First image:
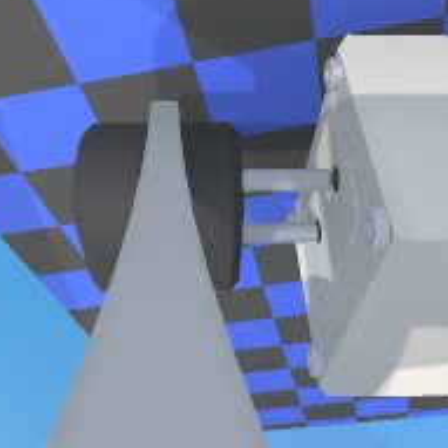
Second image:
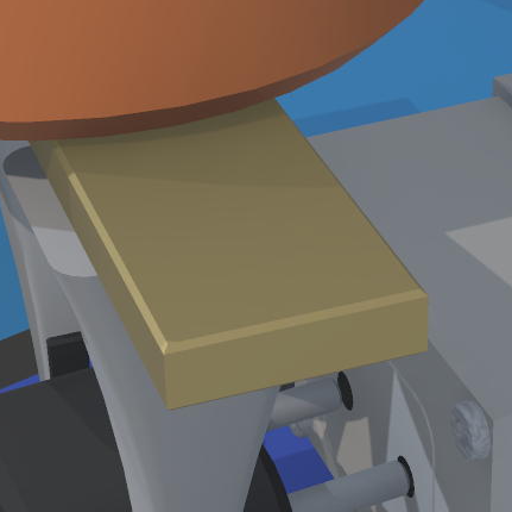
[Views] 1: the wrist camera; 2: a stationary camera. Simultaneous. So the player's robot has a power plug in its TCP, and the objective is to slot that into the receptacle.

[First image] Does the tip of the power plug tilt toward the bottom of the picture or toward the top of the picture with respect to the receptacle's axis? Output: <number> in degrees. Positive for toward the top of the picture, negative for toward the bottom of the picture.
1
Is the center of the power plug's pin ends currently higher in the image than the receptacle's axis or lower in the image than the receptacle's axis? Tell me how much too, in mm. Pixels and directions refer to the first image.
0.1 mm lower
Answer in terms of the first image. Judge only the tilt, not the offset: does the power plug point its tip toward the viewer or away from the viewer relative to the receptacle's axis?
Toward
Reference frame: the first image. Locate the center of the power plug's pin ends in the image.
(323, 207)
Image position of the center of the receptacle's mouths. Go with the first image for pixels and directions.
(326, 206)
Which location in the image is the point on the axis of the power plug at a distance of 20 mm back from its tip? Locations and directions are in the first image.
(227, 208)
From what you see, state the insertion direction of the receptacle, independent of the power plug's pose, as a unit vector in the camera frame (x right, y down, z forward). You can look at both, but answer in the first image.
[1.00, 0.01, 0.04]
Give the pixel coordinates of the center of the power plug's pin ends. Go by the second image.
(369, 433)
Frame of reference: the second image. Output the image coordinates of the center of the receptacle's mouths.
(374, 432)
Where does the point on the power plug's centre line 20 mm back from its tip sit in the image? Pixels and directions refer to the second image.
(221, 479)
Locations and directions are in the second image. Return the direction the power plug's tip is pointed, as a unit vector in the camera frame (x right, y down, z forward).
[0.92, -0.25, 0.29]
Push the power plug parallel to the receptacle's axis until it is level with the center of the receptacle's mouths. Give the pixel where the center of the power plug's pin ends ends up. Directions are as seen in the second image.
(374, 431)
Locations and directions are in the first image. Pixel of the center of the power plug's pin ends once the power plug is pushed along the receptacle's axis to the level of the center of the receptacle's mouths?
(326, 207)
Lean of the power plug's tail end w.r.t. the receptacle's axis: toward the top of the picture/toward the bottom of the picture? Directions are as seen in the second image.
Down
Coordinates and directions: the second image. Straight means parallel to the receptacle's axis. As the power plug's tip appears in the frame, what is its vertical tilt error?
Tip tilted up
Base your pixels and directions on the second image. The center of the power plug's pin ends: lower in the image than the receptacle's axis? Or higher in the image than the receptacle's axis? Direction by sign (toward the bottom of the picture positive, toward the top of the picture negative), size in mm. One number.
-0.1
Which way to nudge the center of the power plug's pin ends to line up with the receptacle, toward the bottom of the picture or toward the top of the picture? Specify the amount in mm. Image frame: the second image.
0.1 mm down
